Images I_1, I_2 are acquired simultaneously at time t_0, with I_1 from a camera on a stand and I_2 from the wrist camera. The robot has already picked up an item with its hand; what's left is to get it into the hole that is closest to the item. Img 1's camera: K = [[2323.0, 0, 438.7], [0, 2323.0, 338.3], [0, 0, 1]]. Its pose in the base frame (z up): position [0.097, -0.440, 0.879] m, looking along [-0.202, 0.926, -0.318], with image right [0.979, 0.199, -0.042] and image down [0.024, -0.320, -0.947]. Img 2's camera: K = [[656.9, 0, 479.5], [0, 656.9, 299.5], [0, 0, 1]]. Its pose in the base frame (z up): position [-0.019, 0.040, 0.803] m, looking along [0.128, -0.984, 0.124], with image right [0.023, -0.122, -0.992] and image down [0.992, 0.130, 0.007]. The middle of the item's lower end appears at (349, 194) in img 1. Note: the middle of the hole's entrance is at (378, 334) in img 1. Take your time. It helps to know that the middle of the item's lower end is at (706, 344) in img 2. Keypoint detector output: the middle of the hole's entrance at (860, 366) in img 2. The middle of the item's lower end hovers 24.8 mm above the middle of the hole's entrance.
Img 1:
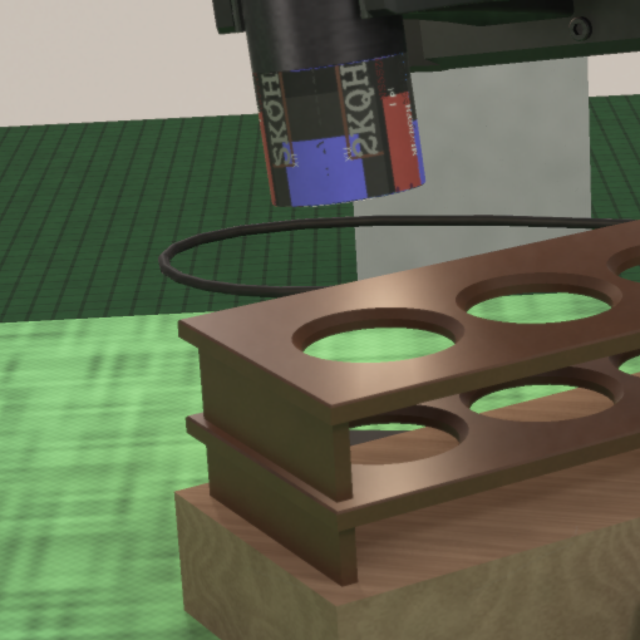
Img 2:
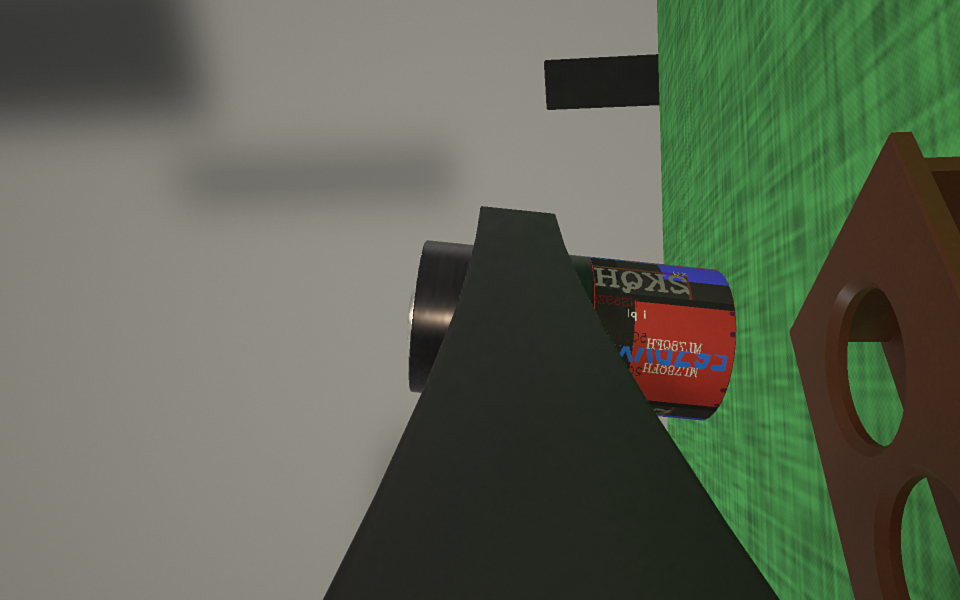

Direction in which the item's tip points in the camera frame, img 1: [0.14, 0.97, 0.17]
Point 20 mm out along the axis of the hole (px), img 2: (736, 365)
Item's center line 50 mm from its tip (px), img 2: (417, 315)
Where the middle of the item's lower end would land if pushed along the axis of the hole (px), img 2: (859, 344)
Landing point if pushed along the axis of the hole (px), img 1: (357, 334)
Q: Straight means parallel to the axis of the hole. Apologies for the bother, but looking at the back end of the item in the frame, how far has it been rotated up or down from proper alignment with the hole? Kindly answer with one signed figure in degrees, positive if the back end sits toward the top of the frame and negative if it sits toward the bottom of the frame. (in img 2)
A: +5.5°
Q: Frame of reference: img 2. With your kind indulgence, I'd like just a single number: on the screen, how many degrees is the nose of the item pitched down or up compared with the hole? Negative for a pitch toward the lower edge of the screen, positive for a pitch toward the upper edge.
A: -5.5°
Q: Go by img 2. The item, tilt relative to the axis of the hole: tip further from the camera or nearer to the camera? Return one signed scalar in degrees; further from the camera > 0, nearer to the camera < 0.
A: 8.4
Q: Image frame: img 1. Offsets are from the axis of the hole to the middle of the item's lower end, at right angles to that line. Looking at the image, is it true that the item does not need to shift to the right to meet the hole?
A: No
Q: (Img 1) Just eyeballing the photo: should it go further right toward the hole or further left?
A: It should go further right.
